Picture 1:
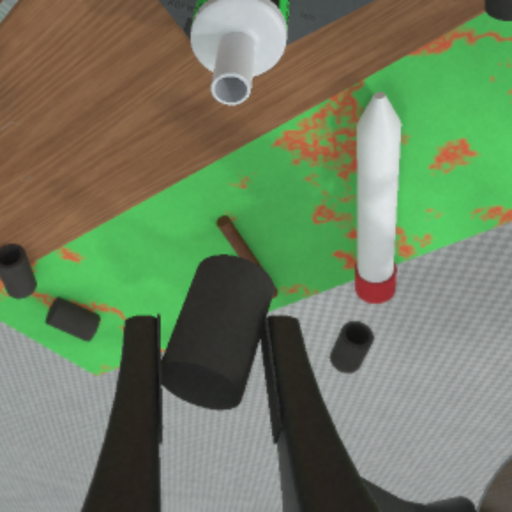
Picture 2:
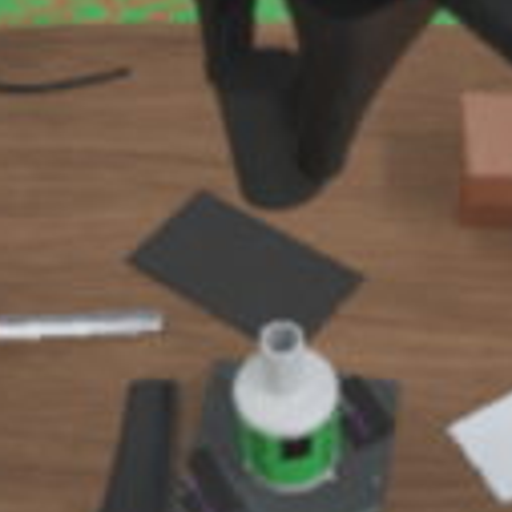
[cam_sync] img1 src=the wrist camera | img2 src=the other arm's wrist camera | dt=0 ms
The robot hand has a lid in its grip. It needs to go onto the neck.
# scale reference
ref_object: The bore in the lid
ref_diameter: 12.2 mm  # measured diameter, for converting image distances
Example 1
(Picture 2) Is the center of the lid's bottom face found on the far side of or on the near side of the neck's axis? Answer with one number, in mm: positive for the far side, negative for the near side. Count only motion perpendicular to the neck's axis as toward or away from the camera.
-6.4
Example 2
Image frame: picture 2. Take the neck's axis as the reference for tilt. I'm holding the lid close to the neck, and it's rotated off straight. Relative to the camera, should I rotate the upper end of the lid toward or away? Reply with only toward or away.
toward
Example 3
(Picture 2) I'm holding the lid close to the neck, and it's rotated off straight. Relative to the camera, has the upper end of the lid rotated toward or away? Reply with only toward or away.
away
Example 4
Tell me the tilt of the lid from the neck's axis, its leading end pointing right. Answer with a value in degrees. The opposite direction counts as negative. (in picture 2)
+6
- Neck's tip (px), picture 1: (230, 89)
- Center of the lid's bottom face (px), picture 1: (235, 279)
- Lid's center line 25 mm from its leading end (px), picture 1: (201, 379)
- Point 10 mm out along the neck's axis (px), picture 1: (227, 114)
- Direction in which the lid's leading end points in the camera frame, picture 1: [0.34, -0.75, 0.57]
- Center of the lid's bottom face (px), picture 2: (282, 184)
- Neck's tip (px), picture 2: (281, 339)
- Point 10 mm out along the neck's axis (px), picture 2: (279, 314)
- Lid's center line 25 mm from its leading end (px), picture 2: (259, 78)
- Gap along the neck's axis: 60.6 mm
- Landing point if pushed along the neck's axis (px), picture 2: (294, 359)
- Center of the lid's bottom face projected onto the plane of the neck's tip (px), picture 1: (255, 97)
